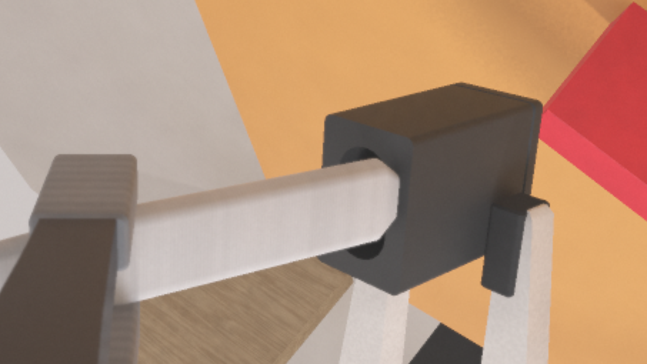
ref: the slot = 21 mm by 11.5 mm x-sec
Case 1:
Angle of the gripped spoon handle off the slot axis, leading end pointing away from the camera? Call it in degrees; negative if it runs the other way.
-5
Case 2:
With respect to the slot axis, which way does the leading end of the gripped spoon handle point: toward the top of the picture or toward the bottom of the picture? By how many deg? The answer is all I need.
5° down
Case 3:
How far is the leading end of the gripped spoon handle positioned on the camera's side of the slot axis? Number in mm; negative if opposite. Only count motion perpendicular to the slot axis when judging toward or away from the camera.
7.6
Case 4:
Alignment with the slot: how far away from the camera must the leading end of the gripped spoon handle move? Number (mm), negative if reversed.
7.6
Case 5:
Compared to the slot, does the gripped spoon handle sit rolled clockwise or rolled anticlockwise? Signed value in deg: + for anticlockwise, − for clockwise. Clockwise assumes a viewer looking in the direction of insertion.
1
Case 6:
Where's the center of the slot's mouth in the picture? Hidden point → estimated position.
[361, 203]
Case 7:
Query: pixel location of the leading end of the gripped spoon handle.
[391, 195]
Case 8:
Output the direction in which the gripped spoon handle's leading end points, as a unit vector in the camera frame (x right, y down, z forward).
[0.85, -0.13, 0.51]
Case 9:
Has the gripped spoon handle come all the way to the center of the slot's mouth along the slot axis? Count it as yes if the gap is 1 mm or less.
yes
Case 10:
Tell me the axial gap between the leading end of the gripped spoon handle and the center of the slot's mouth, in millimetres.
0.4
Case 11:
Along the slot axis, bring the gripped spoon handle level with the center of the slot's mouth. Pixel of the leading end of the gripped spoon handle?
[393, 195]
